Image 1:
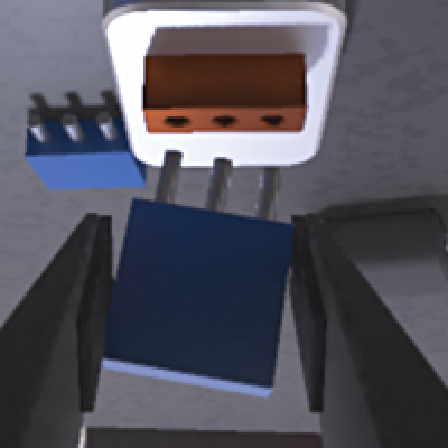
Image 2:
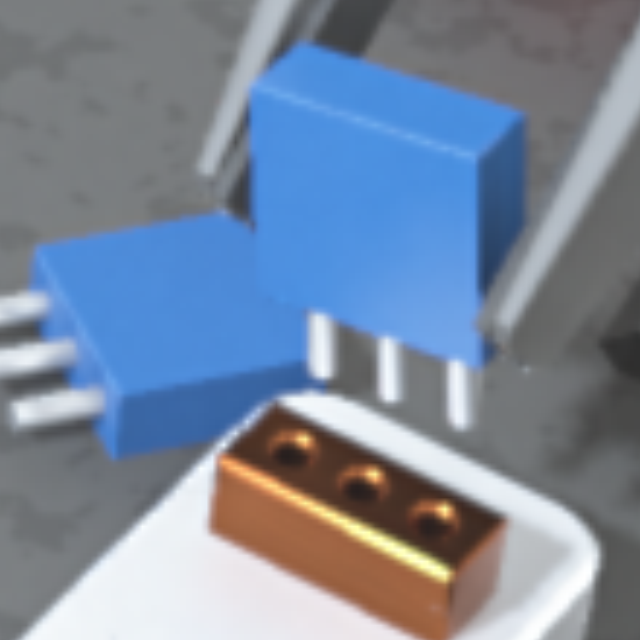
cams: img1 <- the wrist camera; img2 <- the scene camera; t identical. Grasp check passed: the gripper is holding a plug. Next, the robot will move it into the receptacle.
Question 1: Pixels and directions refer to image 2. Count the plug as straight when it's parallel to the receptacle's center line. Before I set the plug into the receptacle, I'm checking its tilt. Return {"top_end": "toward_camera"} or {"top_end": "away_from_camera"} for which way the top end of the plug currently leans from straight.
{"top_end": "away_from_camera"}
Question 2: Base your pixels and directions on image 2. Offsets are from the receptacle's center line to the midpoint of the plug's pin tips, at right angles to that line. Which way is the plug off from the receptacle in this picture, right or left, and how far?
Right, 2 mm
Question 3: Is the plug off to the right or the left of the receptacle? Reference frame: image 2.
It's off to the right.
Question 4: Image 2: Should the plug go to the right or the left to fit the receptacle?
It should go to the left.
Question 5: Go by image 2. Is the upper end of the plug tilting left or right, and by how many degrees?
Left, 9 degrees
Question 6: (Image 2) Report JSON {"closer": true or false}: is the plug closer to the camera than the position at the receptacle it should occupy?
{"closer": false}
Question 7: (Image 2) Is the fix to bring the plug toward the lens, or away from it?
Toward the lens, 4 mm.
